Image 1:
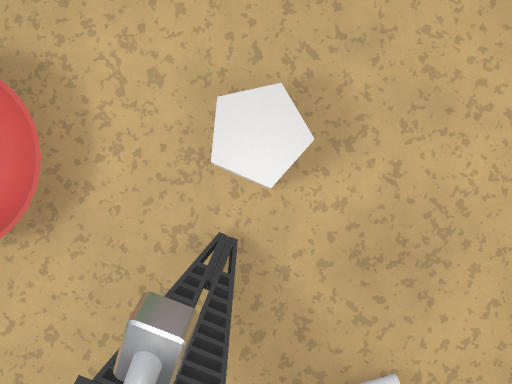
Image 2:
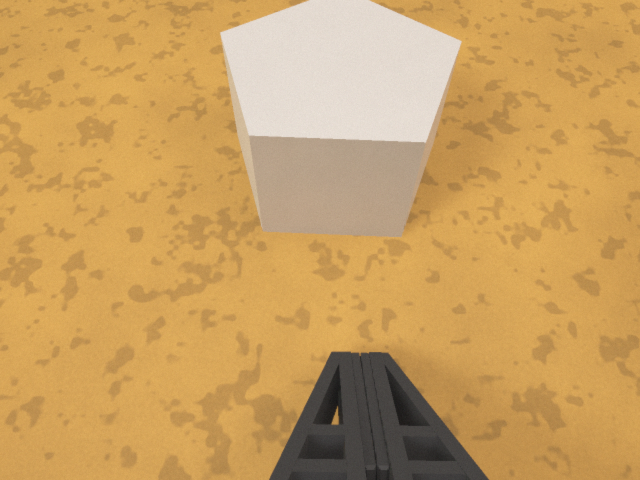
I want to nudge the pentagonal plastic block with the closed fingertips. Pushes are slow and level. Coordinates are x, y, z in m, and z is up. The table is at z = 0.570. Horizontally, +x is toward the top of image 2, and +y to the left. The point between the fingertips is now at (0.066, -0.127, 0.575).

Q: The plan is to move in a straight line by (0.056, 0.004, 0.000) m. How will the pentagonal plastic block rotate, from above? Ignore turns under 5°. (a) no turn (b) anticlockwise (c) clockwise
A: a
